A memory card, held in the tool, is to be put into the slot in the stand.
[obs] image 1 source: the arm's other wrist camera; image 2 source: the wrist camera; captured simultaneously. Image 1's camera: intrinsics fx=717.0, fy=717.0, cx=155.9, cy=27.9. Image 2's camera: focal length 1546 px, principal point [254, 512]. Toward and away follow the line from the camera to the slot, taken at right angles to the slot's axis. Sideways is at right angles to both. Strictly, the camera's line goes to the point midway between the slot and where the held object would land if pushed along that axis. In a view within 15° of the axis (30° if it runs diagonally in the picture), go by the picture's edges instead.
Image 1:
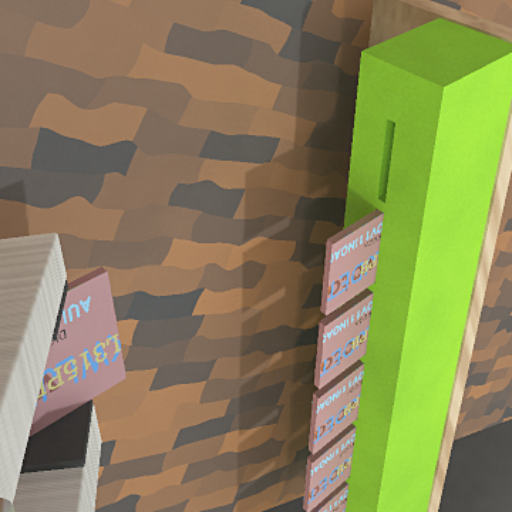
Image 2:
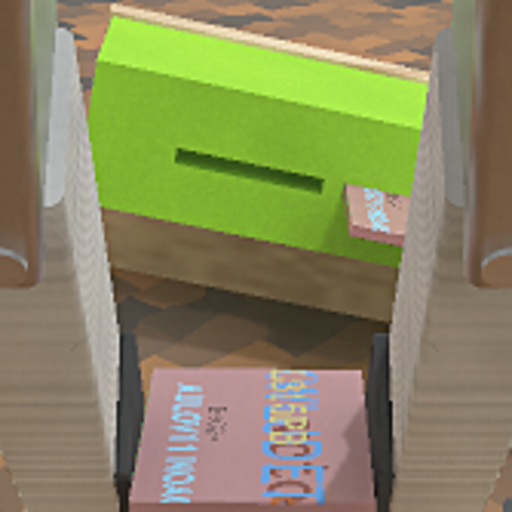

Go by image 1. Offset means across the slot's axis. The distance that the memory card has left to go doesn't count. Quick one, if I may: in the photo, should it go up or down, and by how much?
Up, 1 mm

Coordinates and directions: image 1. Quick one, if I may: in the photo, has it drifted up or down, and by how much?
Down, 1 mm

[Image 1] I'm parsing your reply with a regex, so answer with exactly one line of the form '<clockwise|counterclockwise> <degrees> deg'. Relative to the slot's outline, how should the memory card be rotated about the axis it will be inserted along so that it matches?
clockwise 12 deg

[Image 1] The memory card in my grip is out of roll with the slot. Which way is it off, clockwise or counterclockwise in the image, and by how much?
Counterclockwise, by 12°.

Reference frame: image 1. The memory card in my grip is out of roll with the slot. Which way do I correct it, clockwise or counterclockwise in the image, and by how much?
Clockwise, by 12°.
